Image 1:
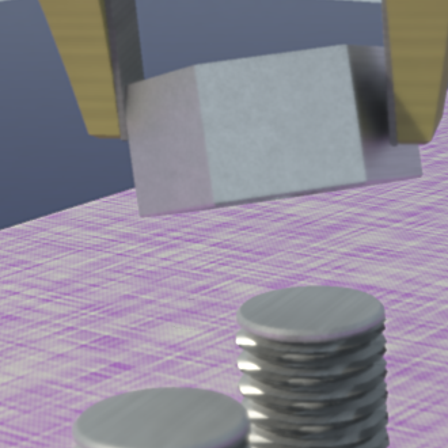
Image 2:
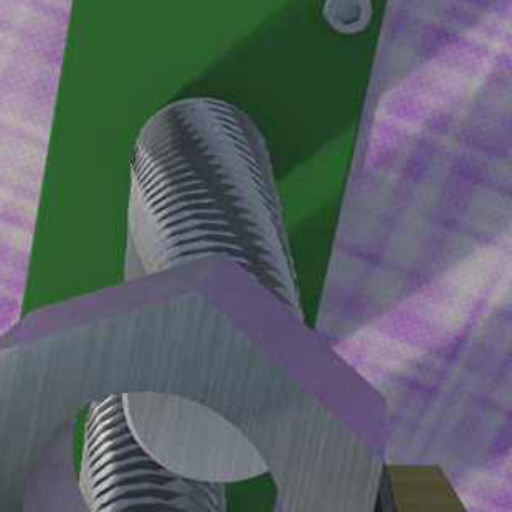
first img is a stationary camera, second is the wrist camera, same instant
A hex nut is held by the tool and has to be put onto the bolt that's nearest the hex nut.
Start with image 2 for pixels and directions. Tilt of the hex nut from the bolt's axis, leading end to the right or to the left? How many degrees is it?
9° right
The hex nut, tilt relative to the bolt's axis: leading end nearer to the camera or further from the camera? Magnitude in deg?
14° further
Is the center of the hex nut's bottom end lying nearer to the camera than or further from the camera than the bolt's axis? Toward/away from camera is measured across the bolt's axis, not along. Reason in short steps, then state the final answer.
Image 2: leading end at (184, 454), bolt at (219, 398)
Image 1: leading end at (282, 197), bolt at (310, 307)
Let g be the gap along the axis, d the offset away from image 2's camera, and s the offset to the right in image 2
s ≈ -3.6 mm
In image 2 it looks 4.5 mm out along the axis: 0.49 g + 0.87 d + 0.02 s = 4.5
In image 1 it looks 14.2 mm out along the axis: 0.95 g - 0.31 d - 0.06 s = 14.2
Solving: g = 13.9 mm, d = -2.6 mm
Answer: nearer
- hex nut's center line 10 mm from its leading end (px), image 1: (271, 120)
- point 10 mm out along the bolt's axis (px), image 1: (307, 232)
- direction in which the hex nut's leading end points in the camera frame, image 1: [0.14, 0.99, -0.04]
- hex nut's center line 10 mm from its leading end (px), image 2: (166, 492)
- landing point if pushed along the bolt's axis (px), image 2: (181, 376)
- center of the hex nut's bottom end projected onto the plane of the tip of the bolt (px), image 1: (286, 300)
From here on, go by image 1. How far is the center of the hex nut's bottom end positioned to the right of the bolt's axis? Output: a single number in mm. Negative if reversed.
-3.0
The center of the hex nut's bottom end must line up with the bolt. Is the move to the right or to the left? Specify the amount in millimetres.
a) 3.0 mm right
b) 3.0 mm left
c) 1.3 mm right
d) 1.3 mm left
a
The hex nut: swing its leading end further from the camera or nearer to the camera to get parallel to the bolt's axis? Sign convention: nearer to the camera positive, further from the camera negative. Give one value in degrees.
-15
